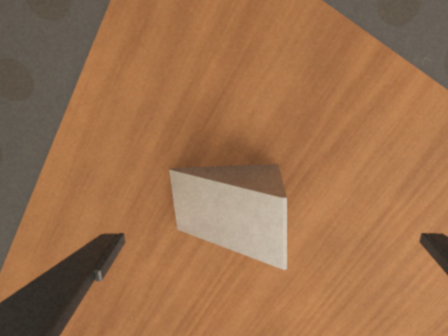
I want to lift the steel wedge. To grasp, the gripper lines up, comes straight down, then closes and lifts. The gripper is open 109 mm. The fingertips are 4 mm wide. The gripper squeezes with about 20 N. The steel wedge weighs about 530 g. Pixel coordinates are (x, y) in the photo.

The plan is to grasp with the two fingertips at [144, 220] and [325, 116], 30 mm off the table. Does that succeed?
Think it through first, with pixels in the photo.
Way in: clear.
Between the pads: nothing. They close 6 mm to the side of it.
Answer: No
